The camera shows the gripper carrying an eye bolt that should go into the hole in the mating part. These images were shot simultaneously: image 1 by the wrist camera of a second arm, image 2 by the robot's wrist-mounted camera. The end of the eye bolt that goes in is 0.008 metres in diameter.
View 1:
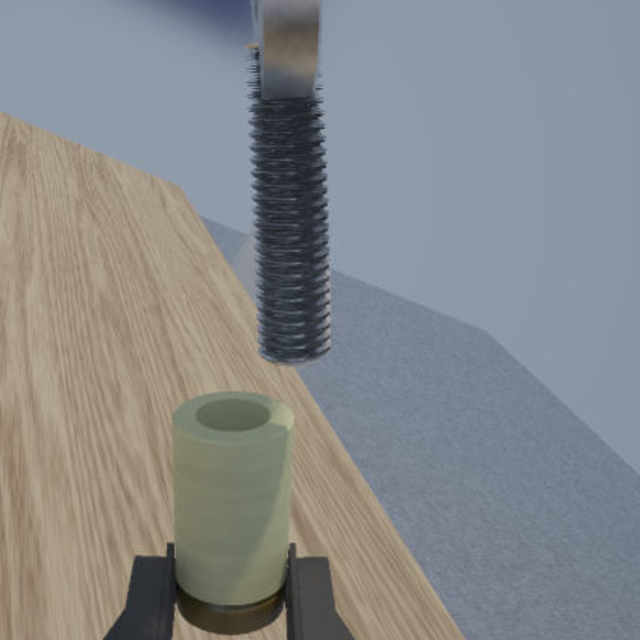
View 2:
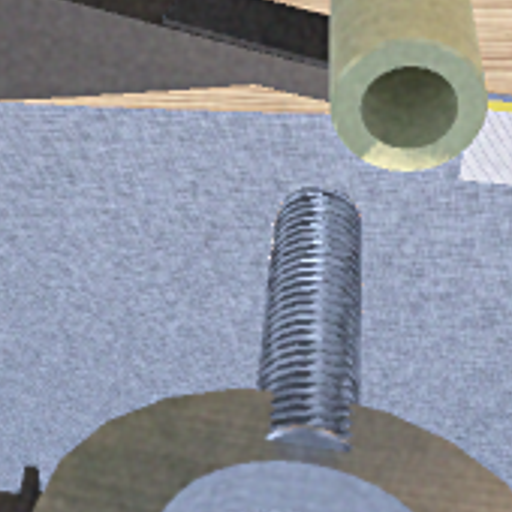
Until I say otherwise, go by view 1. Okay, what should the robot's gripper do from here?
Tilt the eye bolt's tail end 3° right, pivoting on its tip. Move the eye bolt 6.8 mm left and 7.0 mm away from the camera. Then slide it straight in.
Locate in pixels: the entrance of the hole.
(233, 414)
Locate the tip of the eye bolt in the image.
(294, 352)
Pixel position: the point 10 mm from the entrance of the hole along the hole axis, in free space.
(233, 337)
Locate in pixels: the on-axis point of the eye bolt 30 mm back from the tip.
(283, 65)
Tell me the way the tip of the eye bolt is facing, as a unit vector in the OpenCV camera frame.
[0.06, 0.98, 0.18]
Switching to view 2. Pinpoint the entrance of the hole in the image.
(409, 108)
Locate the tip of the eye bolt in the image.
(318, 221)
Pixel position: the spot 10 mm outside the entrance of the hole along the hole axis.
(414, 168)
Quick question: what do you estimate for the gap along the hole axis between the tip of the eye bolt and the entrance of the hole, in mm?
10.9 mm
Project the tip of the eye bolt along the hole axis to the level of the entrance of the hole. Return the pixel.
(319, 154)
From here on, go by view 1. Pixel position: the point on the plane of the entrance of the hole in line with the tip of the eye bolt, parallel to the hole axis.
(291, 442)
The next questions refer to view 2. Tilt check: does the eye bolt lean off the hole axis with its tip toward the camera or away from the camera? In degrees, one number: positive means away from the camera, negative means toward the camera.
3
